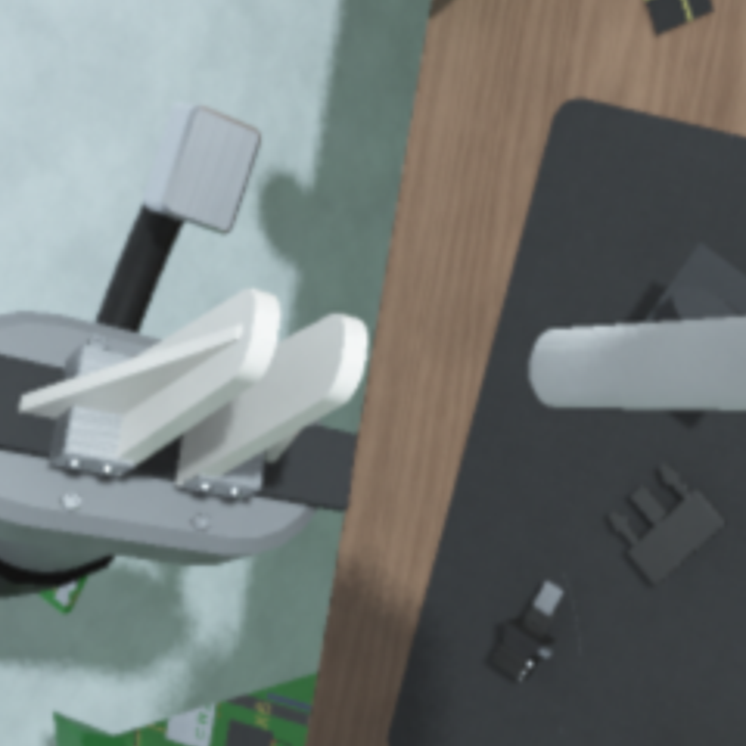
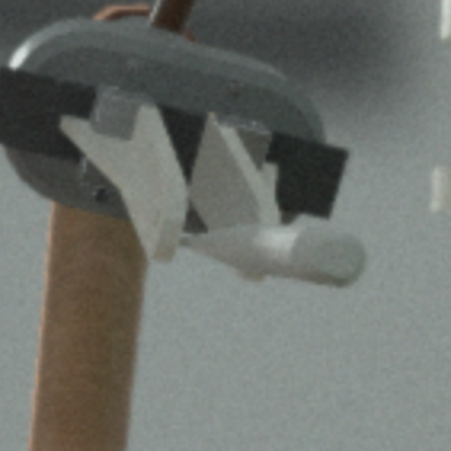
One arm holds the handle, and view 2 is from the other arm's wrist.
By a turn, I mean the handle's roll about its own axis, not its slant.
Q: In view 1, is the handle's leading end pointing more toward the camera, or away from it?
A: away
